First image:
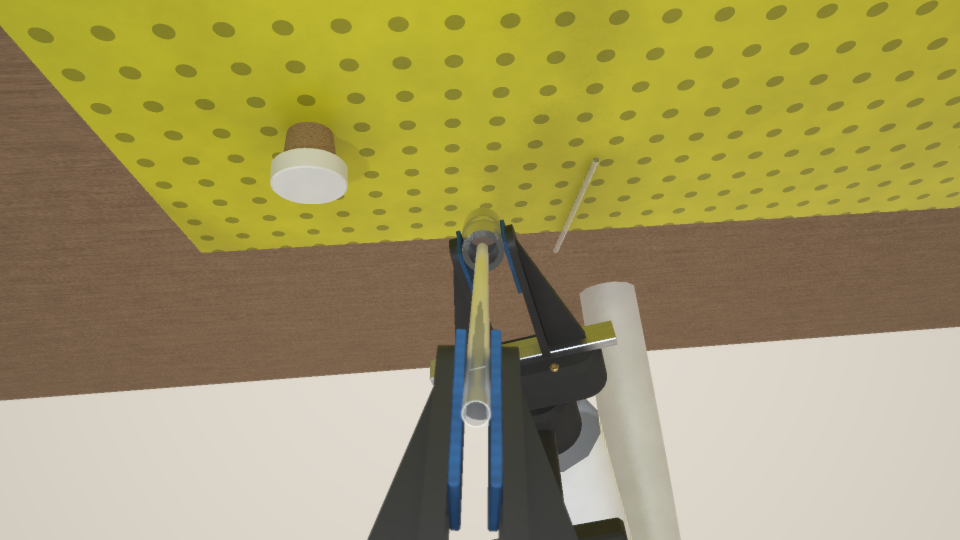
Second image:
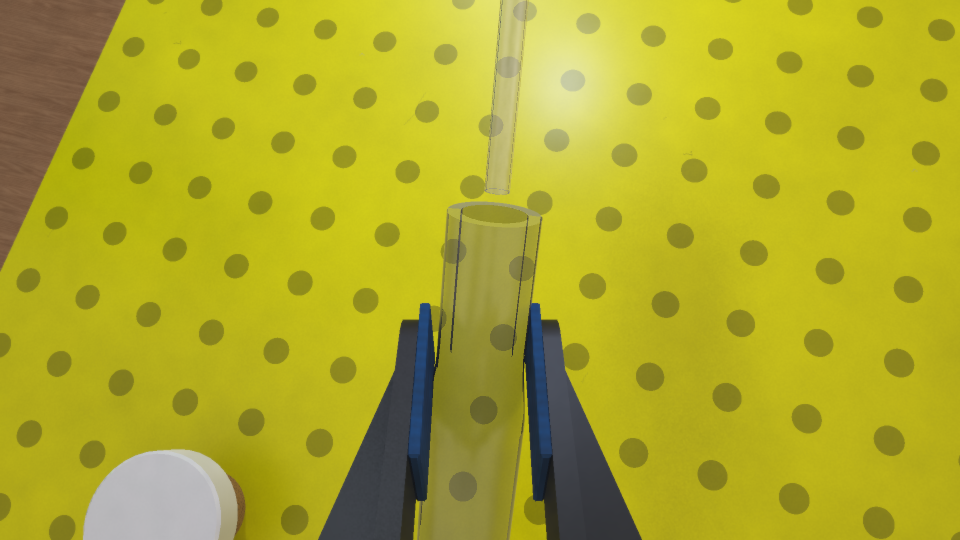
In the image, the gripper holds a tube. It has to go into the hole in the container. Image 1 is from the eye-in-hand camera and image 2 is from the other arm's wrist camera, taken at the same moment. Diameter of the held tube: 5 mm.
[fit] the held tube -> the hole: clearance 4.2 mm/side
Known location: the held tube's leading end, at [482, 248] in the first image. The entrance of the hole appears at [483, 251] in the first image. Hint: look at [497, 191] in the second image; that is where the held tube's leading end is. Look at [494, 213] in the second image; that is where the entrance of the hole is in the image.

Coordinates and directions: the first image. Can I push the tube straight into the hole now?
Yes. It's lined up and straight, so push it straight in.
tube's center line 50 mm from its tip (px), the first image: [481, 272]
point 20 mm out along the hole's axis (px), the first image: [483, 259]
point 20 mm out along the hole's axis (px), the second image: [504, 109]
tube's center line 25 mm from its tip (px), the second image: [509, 57]
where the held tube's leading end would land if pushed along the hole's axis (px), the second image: [495, 211]
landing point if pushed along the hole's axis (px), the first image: [482, 247]
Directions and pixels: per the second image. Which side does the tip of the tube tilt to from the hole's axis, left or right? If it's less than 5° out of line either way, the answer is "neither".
neither
